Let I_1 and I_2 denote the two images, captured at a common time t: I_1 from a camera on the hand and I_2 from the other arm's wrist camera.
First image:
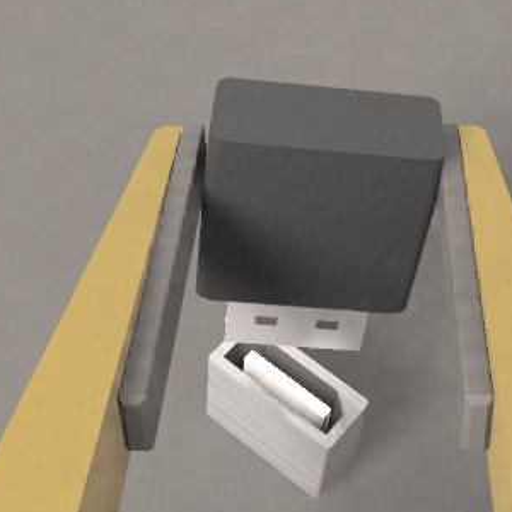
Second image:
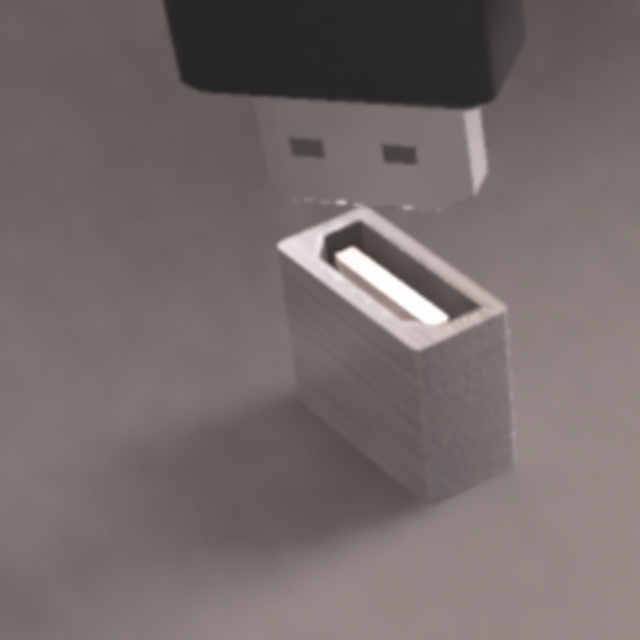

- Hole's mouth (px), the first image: (287, 379)
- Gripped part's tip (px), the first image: (292, 330)
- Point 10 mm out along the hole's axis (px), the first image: (295, 331)
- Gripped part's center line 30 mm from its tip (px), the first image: (329, 123)
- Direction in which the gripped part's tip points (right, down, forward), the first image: [-0.15, 0.71, 0.69]
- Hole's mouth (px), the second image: (389, 275)
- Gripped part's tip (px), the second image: (373, 186)
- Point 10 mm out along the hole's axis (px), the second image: (376, 142)
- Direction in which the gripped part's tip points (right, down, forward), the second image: [0.13, 0.69, 0.71]
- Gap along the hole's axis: 7.7 mm
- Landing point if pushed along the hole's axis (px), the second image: (383, 289)
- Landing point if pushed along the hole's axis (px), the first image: (287, 366)

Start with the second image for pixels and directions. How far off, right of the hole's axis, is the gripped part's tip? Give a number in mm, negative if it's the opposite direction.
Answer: -0.5

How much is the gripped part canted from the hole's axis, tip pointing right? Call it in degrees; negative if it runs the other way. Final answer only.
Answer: 3

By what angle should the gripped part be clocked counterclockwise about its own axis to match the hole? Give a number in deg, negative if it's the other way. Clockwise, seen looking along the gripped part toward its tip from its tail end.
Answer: -37

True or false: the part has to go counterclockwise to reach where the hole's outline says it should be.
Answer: False.

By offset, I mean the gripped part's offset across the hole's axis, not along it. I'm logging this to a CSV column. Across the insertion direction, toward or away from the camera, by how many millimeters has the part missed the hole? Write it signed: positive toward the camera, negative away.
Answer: 1.5

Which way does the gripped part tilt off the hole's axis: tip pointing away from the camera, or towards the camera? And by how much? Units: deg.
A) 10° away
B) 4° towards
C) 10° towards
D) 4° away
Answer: D
